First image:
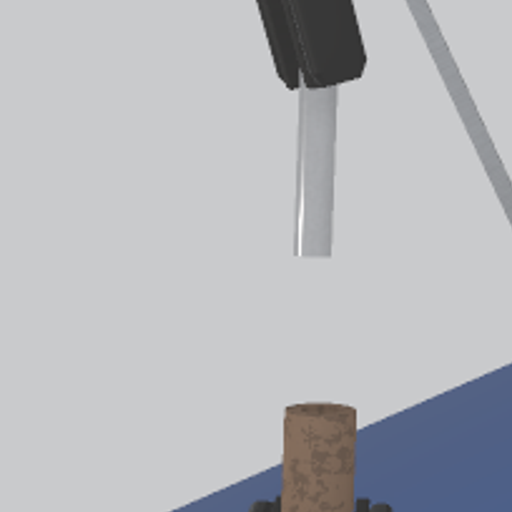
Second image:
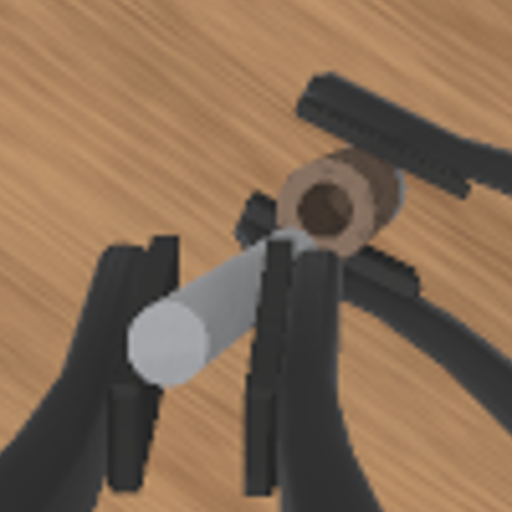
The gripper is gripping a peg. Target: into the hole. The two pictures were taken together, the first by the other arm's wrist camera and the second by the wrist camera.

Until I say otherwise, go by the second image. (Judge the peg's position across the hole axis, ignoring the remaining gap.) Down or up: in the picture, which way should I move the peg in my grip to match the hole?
up
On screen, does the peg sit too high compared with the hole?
No
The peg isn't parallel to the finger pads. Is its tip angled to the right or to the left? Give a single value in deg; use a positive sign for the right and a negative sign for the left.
7
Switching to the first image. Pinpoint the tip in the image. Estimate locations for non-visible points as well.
(312, 256)
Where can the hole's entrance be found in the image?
(320, 409)
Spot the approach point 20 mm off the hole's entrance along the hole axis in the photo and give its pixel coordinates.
(325, 265)
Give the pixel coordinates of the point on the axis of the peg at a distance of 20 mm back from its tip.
(317, 109)
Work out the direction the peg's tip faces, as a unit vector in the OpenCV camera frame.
[-0.04, 1.00, 0.03]
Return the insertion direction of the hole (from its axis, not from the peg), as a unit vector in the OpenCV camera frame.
[-0.04, 1.00, 0.03]
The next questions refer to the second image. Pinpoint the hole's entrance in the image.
(325, 210)
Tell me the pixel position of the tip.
(290, 258)
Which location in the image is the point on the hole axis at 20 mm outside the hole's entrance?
(289, 232)
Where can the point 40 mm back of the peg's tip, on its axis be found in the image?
(183, 333)
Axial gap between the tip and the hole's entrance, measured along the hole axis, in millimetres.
21.1 mm
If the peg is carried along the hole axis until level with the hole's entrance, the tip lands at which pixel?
(328, 232)
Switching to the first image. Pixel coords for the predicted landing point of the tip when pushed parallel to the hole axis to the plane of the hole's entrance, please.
(307, 410)
